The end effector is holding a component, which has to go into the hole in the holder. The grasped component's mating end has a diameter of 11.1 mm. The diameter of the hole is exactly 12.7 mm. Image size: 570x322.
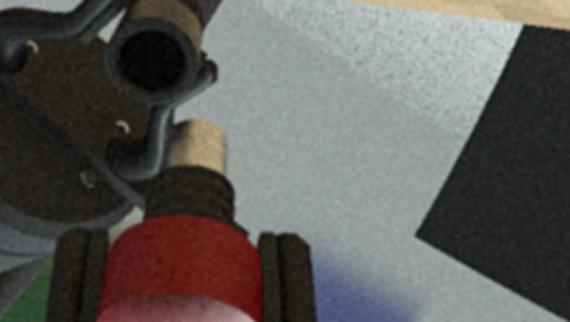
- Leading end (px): x=195, y=142
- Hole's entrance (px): x=150, y=62
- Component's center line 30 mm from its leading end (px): x=182, y=284
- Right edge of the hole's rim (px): x=183, y=69
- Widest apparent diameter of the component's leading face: 62 px
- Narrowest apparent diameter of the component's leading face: 45 px
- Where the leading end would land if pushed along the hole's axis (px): x=201, y=101
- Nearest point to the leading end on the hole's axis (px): x=138, y=98
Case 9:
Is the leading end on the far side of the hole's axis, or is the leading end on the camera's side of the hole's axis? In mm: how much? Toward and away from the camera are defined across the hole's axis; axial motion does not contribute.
Far side, 5.7 mm
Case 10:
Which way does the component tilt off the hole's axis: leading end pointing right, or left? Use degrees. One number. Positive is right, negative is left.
-3
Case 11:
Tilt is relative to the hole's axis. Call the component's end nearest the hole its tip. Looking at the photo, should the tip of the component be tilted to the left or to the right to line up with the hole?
To the right.
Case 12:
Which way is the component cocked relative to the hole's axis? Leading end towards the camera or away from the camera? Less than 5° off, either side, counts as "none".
Towards
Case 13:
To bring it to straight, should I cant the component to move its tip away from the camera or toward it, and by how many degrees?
Tip away from the camera, 13°
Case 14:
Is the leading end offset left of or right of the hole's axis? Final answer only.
Right
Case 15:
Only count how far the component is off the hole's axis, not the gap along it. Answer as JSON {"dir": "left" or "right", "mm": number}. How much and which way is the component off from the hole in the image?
{"dir": "right", "mm": 11.0}
